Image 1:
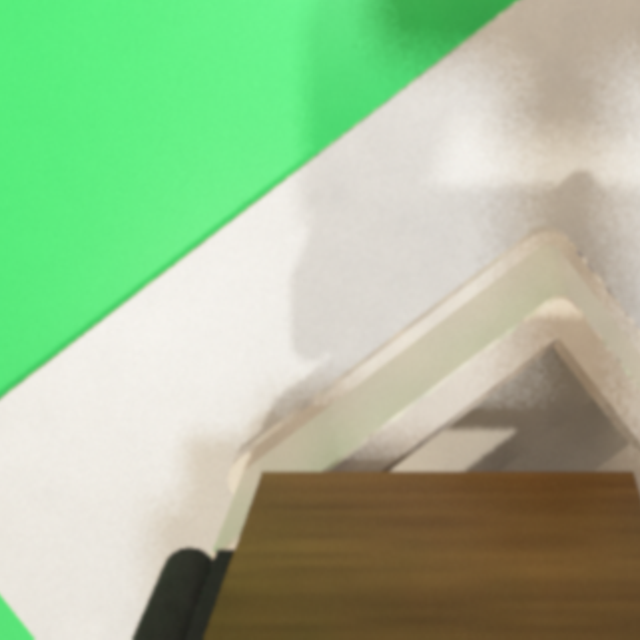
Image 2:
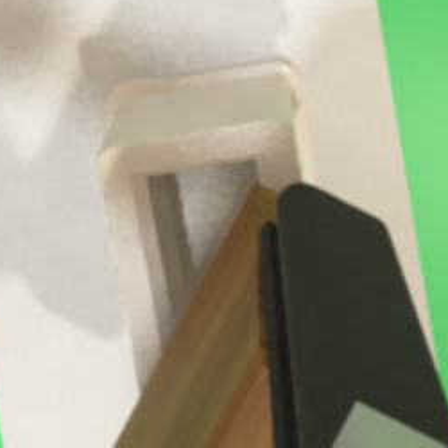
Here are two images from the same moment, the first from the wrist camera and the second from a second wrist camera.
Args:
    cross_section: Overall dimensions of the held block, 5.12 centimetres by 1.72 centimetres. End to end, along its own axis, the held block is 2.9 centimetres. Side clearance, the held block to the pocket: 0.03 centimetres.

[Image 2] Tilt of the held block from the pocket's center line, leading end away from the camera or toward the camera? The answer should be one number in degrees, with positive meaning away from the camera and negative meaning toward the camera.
0

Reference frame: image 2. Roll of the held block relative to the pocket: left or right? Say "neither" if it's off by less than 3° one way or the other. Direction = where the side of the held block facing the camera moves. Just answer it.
Right

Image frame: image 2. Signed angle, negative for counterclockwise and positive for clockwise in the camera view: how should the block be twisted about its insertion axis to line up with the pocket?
-37°

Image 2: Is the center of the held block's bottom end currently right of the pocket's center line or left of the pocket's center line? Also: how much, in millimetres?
0.0 mm
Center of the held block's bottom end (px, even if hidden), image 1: (447, 526)
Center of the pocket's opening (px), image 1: (449, 515)
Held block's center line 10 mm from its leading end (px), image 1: (446, 598)
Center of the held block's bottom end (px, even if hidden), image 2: (228, 344)
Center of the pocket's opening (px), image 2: (228, 333)
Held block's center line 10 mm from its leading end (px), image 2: (226, 410)
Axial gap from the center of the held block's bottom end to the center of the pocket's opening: 1.7 mm
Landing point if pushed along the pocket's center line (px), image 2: (228, 334)
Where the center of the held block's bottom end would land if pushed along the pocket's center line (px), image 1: (448, 515)
